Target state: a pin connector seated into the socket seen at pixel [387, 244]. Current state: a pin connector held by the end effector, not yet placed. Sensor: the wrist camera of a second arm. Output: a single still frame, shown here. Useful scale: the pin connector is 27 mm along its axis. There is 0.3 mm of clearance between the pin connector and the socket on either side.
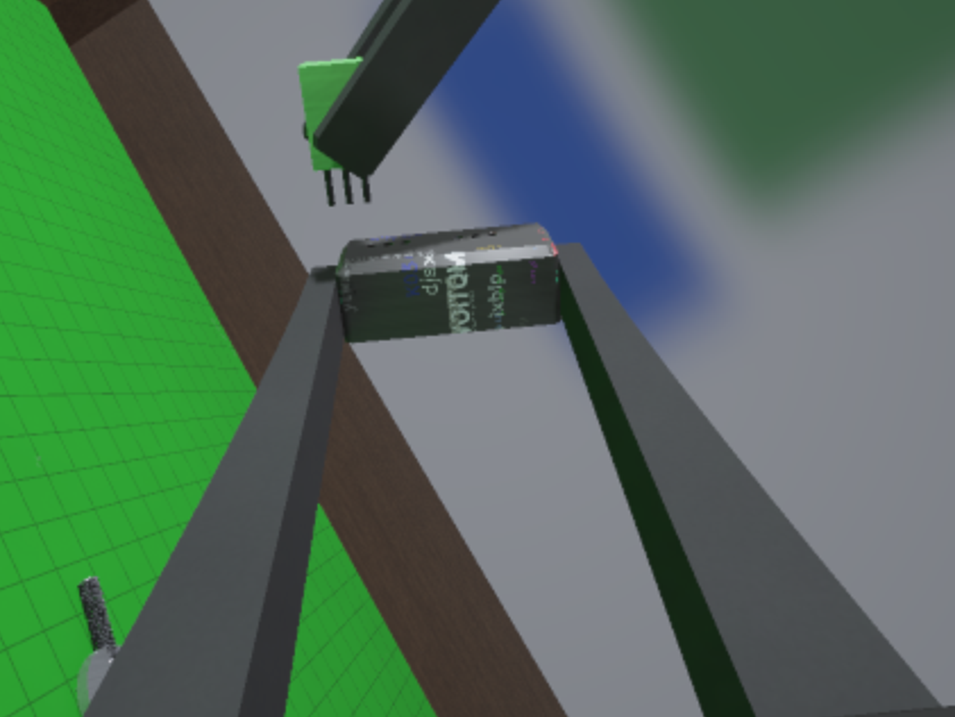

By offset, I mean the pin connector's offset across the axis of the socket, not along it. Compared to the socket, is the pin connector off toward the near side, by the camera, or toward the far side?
Toward the near side, 3.0 mm.
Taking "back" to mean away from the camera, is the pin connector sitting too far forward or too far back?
too far forward
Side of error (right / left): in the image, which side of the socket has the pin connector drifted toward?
Left
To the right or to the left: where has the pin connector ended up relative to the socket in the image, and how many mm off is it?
To the left, 6.4 mm
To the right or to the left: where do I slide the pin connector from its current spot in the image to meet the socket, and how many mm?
To the right, 6.4 mm
